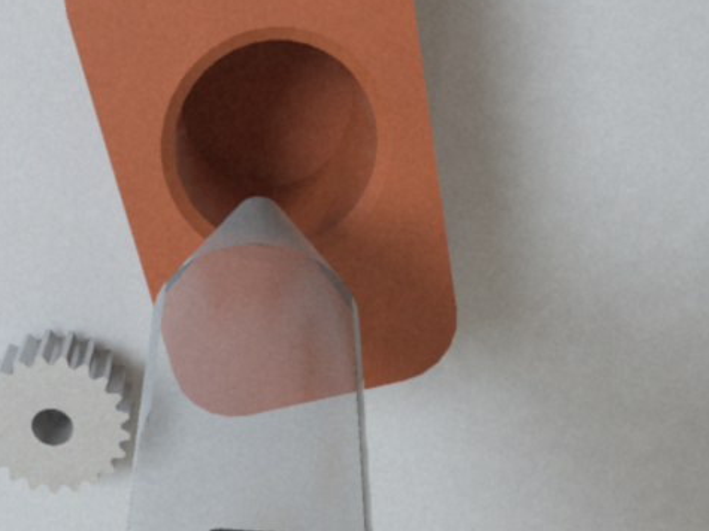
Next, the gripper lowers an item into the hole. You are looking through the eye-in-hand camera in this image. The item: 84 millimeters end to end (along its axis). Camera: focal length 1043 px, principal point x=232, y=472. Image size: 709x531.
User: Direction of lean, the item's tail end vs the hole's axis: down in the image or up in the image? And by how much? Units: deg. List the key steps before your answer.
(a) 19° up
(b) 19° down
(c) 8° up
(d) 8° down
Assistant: Tip at x=258, y=216
50 mm back along its center line: x=250, y=471
If it were straight, that would be at x=274, y=353
The difference has a component of 128.4 px down in the image
At about 7.89 px/mm, that's 128.4 / 7.89 = 16.3 mm
Its tail end leans asin(16.3 / 50) = 19° that way, so its tip points up in the image
Answer: b
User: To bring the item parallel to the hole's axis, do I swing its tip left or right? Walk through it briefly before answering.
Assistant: Tip at x=258, y=216
50 mm back along its center line: x=250, y=471
If it were straight, that would be at x=274, y=353
The difference has a component of 21.0 px left
At about 8.86 px/mm, that's 21.0 / 8.86 = 2.4 mm
Its tail end leans asin(2.4 / 50) = 3° that way, so its tip points right
Answer: Left
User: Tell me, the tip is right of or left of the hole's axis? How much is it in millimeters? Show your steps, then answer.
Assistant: Tip at x=258, y=216, hole at x=276, y=151
Gap along the axis ≈ 9.4 mm
Pushed straight in, it lands at x=256, y=199
Its miss has a component of 19.1 px left
Scale that way ≈ 6.45 px/mm
Offset = 19.1 / 6.45 = 3.0 mm
Answer: 3.0 mm left
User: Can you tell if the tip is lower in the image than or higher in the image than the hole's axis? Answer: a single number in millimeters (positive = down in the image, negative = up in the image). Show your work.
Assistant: Tip at x=258, y=216, hole at x=276, y=151
Gap along the axis ≈ 9.4 mm
Pushed straight in, it lands at x=256, y=199
Its miss has a component of 47.5 px down in the image
Scale that way ≈ 6.49 px/mm
Offset = 47.5 / 6.49 = 7.3 mm
Answer: 7.3
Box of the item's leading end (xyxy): [235, 197, 281, 235]
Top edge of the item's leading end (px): x=258, y=196
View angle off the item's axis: 36°
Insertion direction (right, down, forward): [-0.01, -0.51, 0.86]
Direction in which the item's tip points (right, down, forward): [0.04, -0.76, 0.65]
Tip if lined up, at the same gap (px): x=279, y=167
